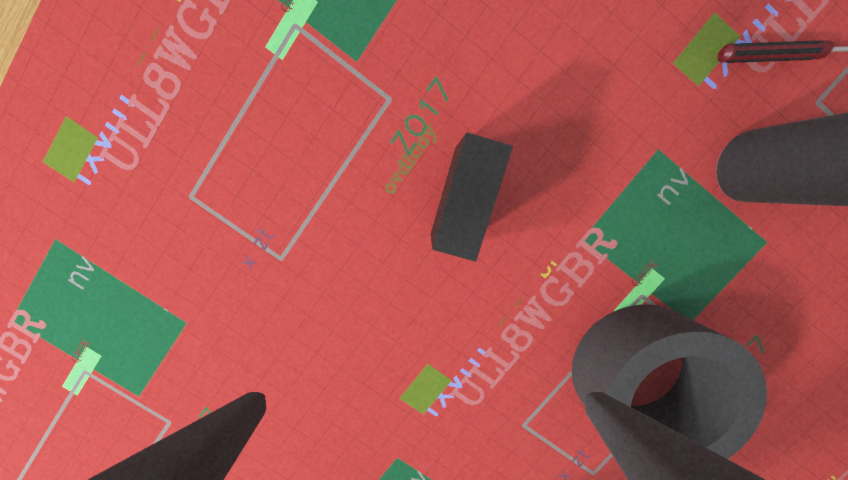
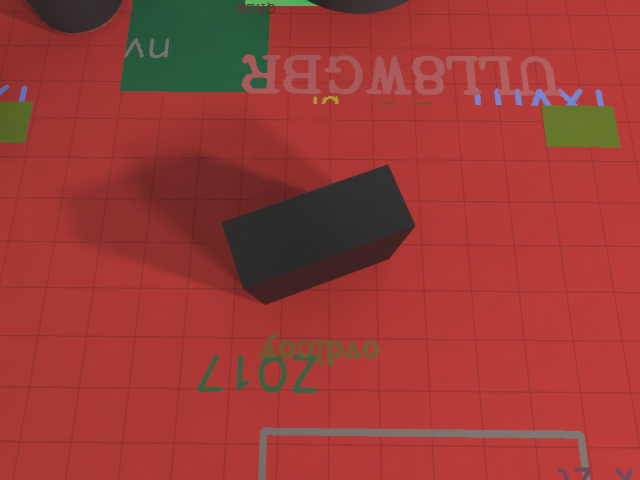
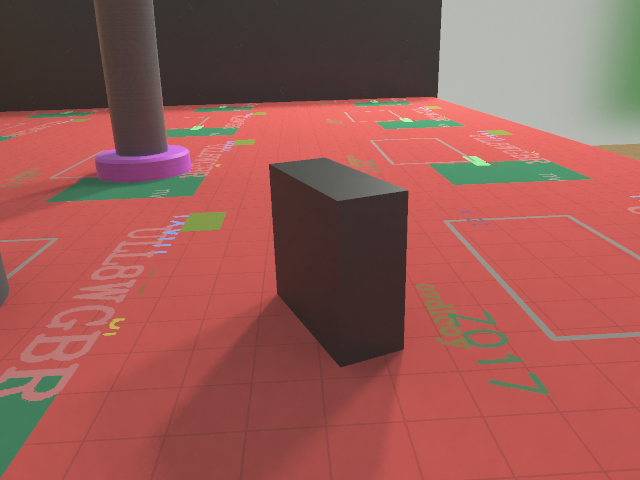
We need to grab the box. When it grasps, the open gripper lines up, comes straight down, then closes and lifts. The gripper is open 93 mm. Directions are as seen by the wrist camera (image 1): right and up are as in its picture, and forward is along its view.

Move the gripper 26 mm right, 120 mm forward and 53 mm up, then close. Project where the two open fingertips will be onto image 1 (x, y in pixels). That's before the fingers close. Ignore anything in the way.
[394, 231] and [528, 231]

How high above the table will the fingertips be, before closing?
30 mm

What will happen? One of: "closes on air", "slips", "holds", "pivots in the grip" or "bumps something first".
holds
